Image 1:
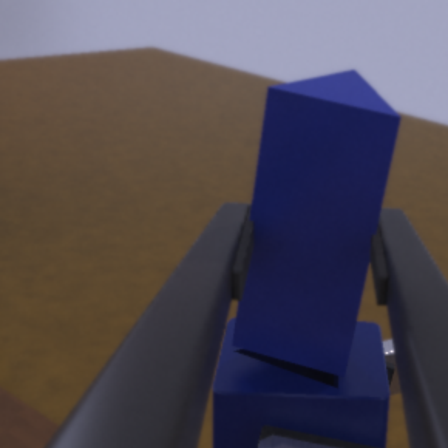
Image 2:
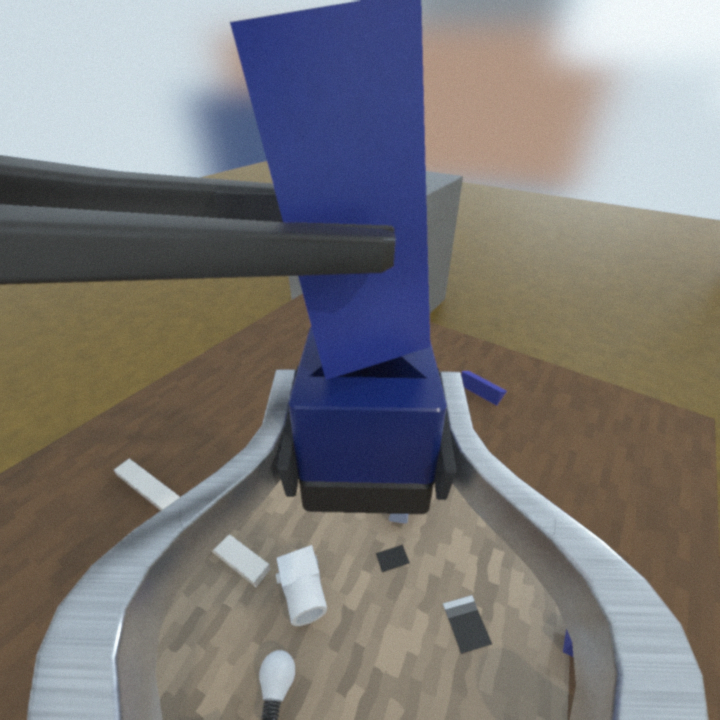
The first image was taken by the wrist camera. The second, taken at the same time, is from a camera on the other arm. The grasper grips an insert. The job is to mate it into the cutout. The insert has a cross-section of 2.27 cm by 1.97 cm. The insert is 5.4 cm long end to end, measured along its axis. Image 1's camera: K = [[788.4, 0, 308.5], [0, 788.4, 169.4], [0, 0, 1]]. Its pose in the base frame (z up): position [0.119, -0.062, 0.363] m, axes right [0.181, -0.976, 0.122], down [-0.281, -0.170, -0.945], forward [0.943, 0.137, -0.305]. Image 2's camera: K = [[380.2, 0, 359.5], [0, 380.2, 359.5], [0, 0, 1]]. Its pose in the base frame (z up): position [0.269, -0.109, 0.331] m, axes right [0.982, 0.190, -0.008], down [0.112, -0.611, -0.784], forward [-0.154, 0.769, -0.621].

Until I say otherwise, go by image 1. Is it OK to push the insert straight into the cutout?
Not yet. Tilt the insert's back end 7.0° left and 7.9° to the far side, pivoting on its leading end. Twist it 18.4° clockwise, as seen from its back end. Move the insert 1.5 mm right. Then slide it straight in.
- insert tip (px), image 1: (295, 341)
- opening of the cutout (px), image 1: (302, 353)
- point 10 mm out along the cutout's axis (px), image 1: (304, 308)
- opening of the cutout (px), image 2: (367, 358)
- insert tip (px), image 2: (369, 345)
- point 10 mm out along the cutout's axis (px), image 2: (368, 317)
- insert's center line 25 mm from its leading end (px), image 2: (351, 233)
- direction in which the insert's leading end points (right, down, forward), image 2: [0.14, 0.76, 0.64]
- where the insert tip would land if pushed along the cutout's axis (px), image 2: (368, 355)
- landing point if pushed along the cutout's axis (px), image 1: (295, 352)

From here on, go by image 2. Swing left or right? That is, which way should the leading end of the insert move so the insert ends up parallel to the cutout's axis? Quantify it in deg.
7.8° left
